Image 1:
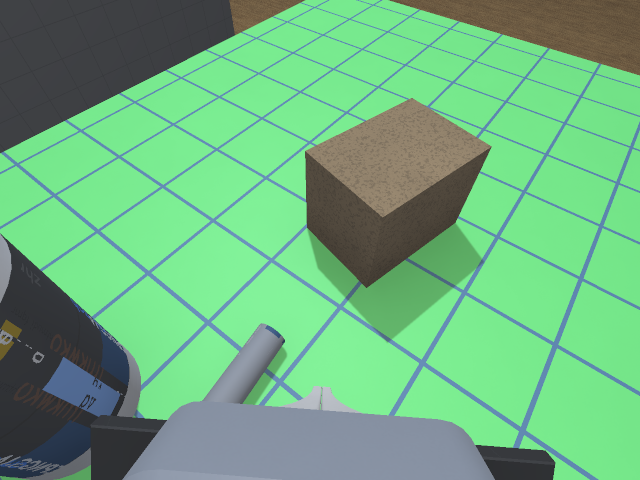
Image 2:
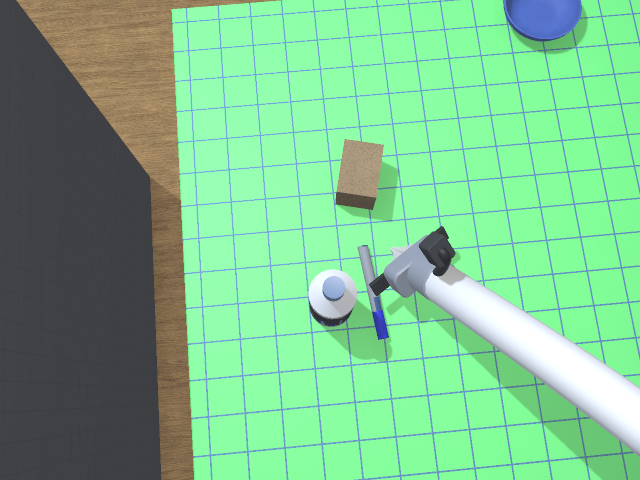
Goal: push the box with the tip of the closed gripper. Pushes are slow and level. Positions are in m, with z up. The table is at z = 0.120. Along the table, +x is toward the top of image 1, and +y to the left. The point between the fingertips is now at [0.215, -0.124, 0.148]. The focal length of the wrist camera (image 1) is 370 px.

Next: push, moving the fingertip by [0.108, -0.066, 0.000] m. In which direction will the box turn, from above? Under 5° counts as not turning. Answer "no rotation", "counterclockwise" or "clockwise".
counterclockwise
